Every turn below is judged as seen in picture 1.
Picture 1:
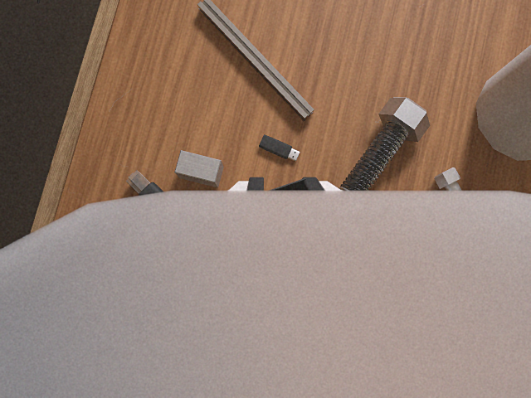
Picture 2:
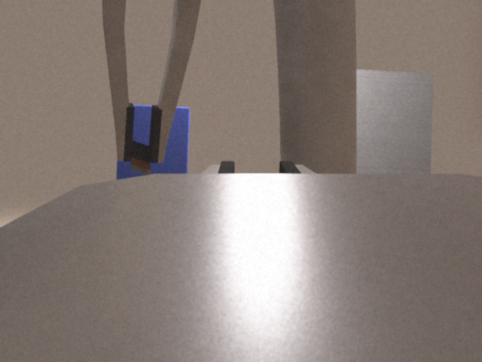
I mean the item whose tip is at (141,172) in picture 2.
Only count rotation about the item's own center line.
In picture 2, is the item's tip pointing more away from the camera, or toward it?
Toward
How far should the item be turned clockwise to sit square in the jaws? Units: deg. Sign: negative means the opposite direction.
24.5
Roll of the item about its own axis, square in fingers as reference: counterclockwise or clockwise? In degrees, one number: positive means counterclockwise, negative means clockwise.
24.5
